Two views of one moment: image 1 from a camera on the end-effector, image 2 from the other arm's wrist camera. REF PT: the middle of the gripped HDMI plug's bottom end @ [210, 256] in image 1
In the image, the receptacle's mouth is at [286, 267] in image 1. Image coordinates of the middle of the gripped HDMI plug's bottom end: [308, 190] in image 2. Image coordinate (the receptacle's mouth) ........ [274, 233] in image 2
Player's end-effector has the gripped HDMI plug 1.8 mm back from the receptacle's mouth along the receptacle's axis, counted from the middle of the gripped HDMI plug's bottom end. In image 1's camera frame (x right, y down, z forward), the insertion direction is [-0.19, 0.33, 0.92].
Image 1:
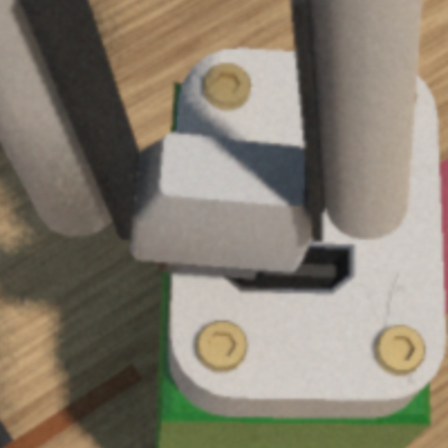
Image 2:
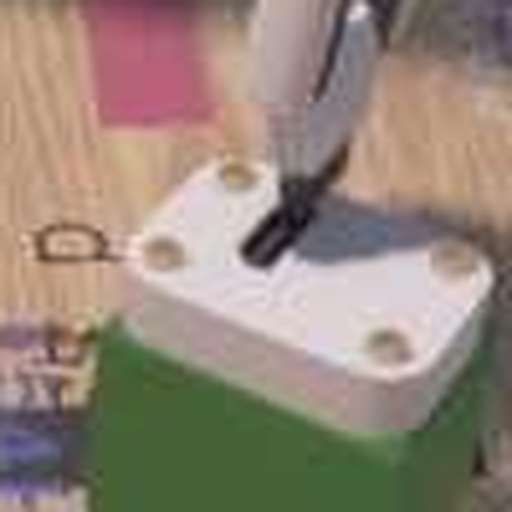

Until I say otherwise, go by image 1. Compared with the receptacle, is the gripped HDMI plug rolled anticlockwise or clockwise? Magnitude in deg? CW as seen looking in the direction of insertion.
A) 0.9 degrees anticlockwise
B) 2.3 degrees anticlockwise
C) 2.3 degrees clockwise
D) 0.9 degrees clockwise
C
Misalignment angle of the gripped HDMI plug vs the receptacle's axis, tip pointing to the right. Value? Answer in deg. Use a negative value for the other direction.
-1.6
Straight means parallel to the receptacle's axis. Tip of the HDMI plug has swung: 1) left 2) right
1
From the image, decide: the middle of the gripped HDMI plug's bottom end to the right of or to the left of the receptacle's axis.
left
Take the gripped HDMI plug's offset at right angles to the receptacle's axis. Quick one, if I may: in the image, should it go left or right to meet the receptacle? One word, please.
right
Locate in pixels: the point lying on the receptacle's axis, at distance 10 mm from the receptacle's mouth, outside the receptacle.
[297, 238]
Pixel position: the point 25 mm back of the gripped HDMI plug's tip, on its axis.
[232, 177]
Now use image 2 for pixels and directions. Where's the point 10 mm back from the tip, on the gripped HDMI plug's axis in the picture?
[314, 130]
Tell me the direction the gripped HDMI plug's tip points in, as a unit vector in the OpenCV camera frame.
[0.03, 0.79, 0.61]
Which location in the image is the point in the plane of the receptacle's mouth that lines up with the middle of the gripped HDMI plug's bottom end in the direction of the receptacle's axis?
[307, 200]
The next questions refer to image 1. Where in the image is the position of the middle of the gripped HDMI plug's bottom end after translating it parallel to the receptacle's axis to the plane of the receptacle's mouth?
[209, 261]
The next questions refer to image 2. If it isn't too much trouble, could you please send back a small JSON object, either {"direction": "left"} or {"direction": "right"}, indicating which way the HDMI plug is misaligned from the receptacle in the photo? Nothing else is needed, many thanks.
{"direction": "right"}
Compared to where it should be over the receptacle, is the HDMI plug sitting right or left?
right
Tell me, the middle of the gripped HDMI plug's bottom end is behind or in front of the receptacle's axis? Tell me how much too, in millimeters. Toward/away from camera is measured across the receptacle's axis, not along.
behind, 7.9 mm
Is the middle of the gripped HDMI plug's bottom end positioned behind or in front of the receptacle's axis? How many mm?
behind, 7.9 mm
